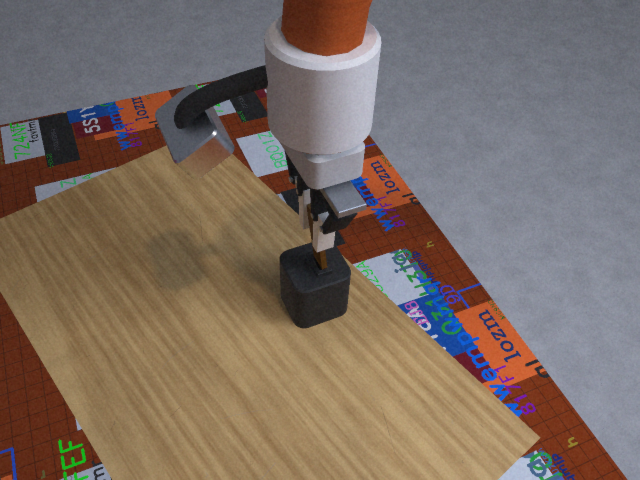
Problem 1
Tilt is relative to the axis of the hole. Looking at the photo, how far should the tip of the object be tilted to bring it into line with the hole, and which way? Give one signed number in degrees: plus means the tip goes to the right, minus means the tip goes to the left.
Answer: -7°
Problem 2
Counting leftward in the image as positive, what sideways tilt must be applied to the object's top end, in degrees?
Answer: -7°
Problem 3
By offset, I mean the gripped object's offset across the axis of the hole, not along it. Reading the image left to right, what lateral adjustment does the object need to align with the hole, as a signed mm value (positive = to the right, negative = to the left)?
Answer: -1.5 mm
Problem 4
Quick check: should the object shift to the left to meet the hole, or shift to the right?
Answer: It should shift to the left.
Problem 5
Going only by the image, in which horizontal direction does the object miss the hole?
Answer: Rightward
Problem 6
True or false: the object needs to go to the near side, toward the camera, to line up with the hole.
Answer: False
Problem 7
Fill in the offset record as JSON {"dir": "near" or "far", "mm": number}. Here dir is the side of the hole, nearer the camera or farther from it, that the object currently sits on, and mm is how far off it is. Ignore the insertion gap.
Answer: {"dir": "near", "mm": 3.2}
